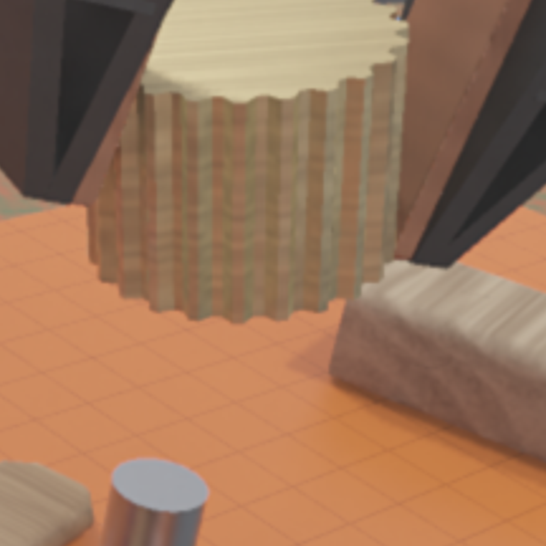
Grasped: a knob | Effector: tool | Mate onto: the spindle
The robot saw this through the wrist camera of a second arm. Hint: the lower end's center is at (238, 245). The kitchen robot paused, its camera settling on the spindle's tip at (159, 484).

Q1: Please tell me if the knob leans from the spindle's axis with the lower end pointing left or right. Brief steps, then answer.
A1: Lower end at (238, 245)
10 mm back along its center line: (240, 98)
If it were straight, that would be at (271, 94)
The difference has a component of 29.5 px left
At about 17.08 px/mm, that's 29.5 / 17.08 = 1.7 mm
Its back end leans asin(1.7 / 10) = 10° that way, so its lower end points right
So: Right
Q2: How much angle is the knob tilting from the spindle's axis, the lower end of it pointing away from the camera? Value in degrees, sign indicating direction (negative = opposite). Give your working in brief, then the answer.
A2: If it were straight, the knob would be seen about 67° from end-on
It's seen about 61° from end-on
Its back end leans 67 - 61 = 6° closer to the camera, so its lower end points farther from the camera
So: 6
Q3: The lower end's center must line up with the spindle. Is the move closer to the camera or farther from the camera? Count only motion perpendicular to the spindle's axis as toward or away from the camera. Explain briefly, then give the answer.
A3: Lower end at (238, 245), spindle at (159, 484)
Gap along the axis ≈ 17.4 mm
Pushed straight on, it lands at (188, 480)
Its miss has a component of 10.2 px farther from the camera
Scale that way ≈ 7.64 px/mm
Offset = 10.2 / 7.64 = 1.3 mm
So: Closer
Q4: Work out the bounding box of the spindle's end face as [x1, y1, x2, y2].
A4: [112, 458, 208, 511]
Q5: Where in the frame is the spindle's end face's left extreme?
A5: (112, 474)
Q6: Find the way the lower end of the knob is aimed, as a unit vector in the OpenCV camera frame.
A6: [0.11, 0.83, 0.54]
